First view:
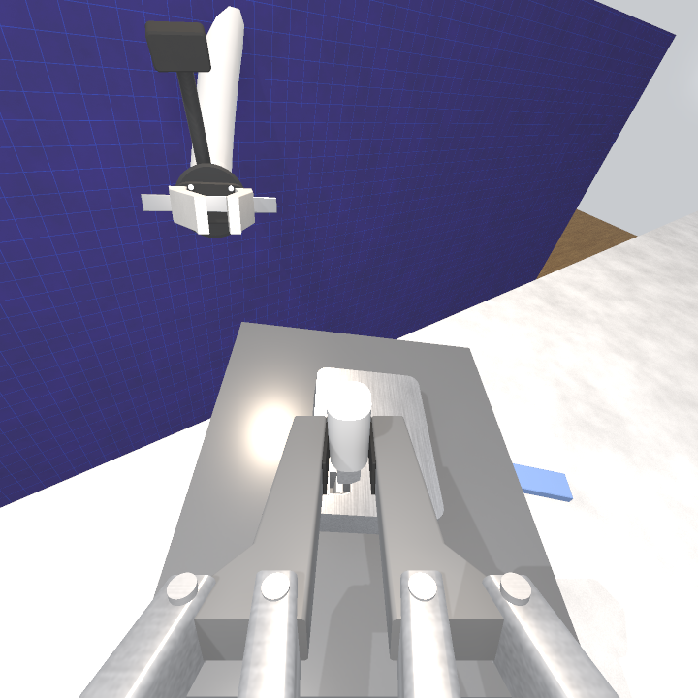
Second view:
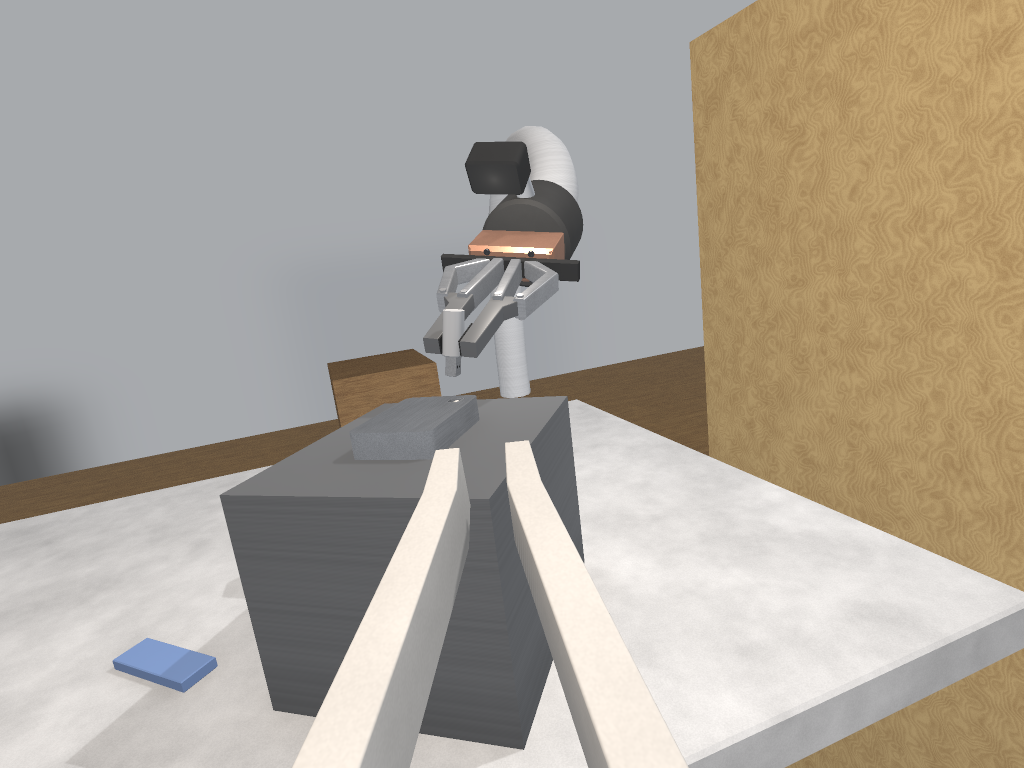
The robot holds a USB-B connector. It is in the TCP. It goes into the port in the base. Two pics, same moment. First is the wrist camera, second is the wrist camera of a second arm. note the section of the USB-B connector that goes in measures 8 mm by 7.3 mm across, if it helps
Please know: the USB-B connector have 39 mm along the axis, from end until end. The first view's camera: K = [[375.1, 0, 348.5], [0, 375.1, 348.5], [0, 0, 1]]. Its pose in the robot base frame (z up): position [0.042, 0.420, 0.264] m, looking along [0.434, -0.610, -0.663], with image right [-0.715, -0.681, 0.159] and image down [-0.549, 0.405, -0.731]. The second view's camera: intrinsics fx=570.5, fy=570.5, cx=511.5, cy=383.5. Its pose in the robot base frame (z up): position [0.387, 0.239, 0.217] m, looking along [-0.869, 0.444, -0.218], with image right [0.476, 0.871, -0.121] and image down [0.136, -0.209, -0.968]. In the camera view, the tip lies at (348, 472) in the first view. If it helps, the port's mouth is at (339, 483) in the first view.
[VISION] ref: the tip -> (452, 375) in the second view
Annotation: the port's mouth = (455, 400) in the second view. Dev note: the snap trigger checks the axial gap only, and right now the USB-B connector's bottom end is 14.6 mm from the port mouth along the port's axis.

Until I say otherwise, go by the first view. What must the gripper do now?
Tilt the USB-B connector's upper end 8.3° to the right and 4.4° further from the camera, pivoting on its tip. Shift the USB-B connector 2 mm to the left and 3 mm further from the camera. Then push it straight in.
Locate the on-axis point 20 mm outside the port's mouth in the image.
(348, 453)
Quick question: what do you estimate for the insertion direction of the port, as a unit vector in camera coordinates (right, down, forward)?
[-0.16, 0.73, 0.66]
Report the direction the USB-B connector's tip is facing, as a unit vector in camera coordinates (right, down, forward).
[0.00, 0.72, 0.70]
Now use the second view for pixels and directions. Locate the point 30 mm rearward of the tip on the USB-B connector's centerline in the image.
(453, 325)
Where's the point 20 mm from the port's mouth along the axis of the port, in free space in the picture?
(450, 367)
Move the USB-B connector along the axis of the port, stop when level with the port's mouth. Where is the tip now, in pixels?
(456, 398)
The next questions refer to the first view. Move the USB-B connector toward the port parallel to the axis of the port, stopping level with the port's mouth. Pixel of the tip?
(342, 493)
